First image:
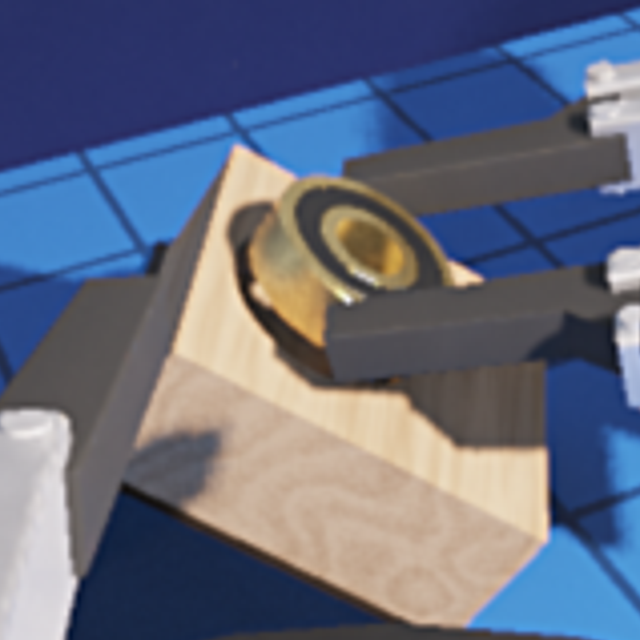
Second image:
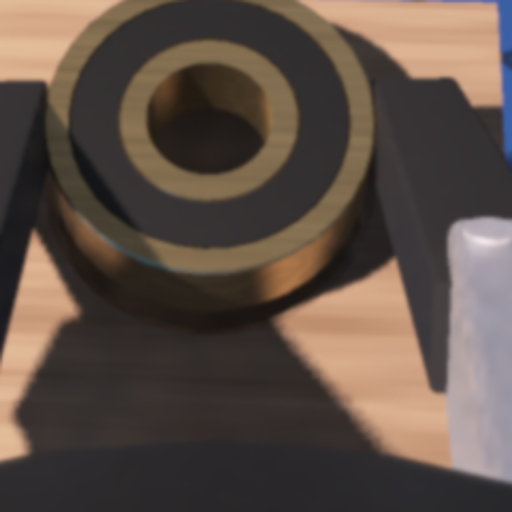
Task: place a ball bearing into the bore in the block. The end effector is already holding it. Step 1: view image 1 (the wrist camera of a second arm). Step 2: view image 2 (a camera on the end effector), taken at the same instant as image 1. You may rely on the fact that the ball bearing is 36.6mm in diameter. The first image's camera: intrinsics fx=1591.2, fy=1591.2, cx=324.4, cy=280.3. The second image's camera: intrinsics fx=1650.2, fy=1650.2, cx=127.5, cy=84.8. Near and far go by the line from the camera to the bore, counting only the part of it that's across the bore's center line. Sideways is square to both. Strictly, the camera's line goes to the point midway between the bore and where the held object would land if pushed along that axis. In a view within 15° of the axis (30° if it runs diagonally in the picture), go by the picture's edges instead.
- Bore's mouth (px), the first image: (326, 305)
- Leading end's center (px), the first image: (338, 288)
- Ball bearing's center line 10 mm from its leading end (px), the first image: (366, 251)
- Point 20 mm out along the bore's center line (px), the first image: (382, 229)
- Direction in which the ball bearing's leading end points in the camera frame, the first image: [-0.50, 0.68, 0.54]
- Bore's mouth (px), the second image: (209, 177)
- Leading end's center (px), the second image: (209, 161)
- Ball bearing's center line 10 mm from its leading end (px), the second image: (208, 122)
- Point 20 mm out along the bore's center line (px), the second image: (208, 100)
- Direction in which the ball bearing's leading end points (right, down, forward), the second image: [0.05, 0.47, 0.88]
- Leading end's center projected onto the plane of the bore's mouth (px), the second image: (209, 177)
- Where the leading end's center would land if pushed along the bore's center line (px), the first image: (326, 305)
